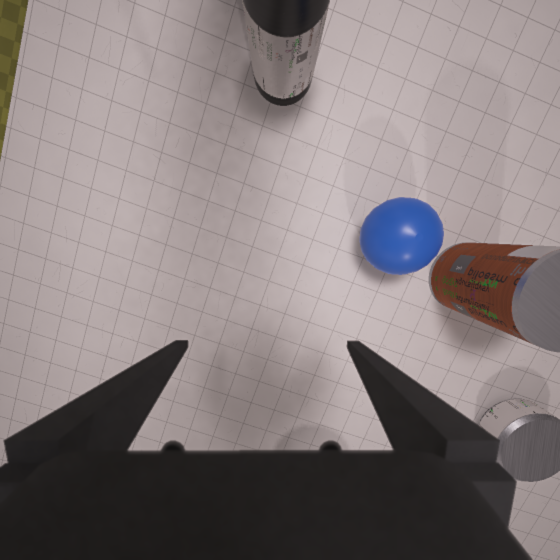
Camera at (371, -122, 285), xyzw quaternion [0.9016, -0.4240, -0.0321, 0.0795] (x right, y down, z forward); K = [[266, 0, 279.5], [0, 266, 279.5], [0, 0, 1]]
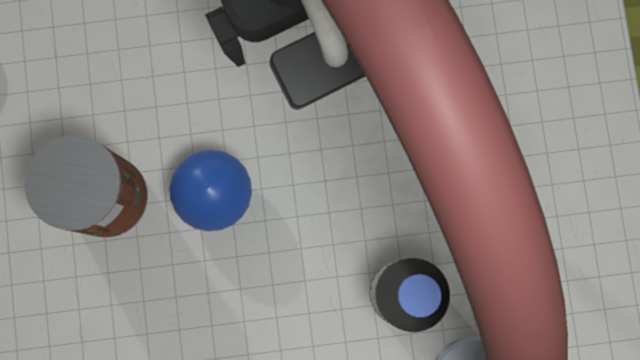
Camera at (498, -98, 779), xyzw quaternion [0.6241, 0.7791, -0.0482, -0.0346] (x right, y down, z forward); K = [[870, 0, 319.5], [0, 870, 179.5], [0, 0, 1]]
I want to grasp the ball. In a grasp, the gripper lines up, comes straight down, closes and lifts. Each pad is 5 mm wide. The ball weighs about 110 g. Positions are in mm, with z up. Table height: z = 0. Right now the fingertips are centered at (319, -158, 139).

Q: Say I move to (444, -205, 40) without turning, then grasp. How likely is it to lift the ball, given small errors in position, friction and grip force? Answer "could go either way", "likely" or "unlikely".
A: likely

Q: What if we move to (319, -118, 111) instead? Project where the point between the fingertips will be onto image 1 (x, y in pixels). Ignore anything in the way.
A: (222, 290)

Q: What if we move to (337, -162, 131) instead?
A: (291, 320)
